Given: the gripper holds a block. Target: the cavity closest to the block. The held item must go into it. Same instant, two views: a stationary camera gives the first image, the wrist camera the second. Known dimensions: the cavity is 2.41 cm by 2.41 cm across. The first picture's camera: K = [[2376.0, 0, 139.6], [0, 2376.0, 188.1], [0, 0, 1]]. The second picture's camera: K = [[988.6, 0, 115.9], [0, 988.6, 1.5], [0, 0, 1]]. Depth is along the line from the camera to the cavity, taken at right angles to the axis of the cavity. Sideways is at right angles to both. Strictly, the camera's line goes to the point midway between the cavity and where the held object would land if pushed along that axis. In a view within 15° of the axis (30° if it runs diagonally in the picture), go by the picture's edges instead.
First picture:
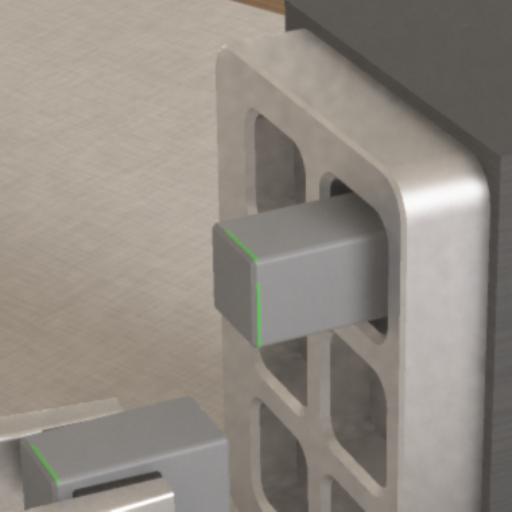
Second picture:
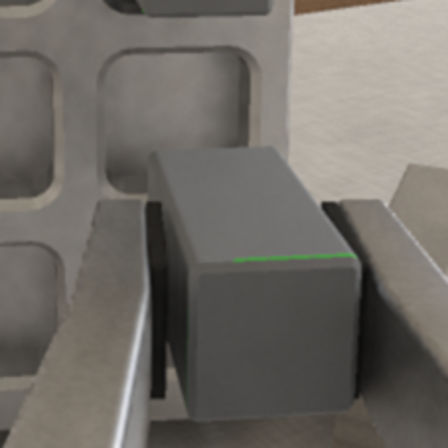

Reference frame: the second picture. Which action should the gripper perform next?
It's lined up and straight, so slide it straight in.

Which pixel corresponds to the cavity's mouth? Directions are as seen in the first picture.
(352, 411)

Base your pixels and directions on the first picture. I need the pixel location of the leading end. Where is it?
(211, 456)

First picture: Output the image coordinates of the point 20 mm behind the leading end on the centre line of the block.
(110, 482)

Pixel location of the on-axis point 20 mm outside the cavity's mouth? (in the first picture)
(255, 436)

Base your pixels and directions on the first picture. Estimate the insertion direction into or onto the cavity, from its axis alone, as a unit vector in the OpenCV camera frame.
[0.92, -0.20, 0.33]

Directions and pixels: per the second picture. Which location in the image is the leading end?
(212, 208)

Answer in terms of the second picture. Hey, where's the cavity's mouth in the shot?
(179, 127)

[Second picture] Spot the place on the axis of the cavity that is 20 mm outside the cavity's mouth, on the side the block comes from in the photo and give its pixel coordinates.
(201, 172)

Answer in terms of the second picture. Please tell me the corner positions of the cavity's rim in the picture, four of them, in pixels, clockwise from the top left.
(105, 57), (253, 53), (249, 193), (106, 198)

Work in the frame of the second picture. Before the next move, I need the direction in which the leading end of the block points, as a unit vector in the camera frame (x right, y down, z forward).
[-0.09, -0.20, 0.98]

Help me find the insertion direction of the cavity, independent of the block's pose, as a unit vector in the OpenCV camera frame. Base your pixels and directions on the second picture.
[-0.09, -0.20, 0.98]

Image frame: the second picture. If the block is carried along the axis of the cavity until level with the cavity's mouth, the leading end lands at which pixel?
(178, 137)

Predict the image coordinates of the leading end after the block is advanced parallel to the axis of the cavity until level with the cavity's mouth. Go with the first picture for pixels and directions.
(352, 419)

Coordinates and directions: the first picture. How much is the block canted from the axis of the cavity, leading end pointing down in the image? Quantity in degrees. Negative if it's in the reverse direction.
0
